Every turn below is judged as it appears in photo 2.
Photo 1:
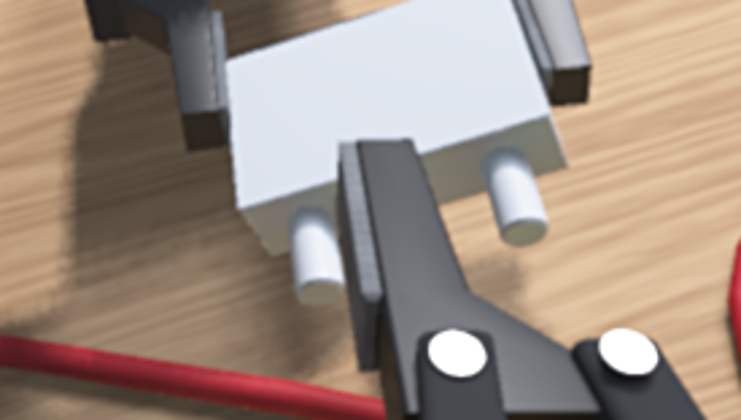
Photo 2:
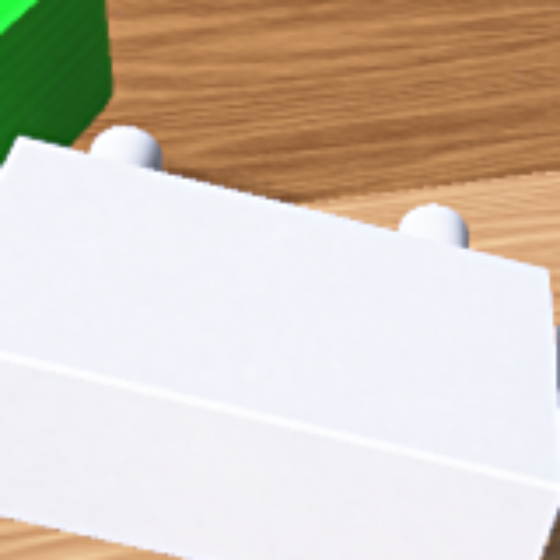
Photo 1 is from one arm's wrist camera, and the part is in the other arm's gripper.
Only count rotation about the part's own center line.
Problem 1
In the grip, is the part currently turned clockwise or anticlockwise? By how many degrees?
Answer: Clockwise, 17°

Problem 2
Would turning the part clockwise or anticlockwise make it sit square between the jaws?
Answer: Anticlockwise
